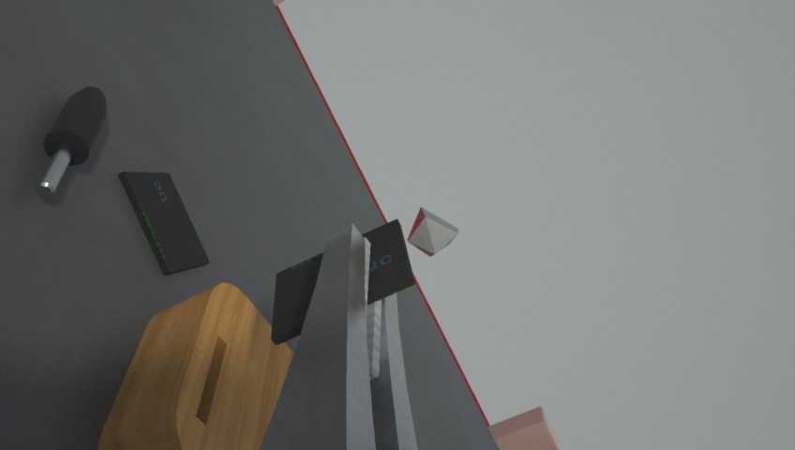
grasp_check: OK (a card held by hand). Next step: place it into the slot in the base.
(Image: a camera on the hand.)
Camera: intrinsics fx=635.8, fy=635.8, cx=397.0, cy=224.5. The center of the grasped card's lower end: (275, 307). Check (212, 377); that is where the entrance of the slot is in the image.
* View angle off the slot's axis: 59°
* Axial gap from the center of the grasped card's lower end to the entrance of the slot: 21 mm
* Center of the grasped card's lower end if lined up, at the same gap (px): (292, 342)
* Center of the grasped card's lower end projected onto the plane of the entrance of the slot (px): (196, 343)
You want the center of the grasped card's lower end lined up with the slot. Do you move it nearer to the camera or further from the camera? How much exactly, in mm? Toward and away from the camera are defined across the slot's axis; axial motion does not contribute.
Further, 1 mm
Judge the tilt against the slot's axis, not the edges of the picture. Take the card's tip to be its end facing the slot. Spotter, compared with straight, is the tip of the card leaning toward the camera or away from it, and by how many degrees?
Toward the camera, 5°
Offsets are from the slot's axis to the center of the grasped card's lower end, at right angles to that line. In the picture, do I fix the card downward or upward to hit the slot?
Fix it downward in the picture.
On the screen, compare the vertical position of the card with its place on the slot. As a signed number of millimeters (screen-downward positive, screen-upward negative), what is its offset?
-9 mm
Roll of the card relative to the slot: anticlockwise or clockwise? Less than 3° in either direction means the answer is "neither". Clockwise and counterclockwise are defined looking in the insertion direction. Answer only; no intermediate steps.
neither
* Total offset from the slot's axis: 9 mm
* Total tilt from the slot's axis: 5°
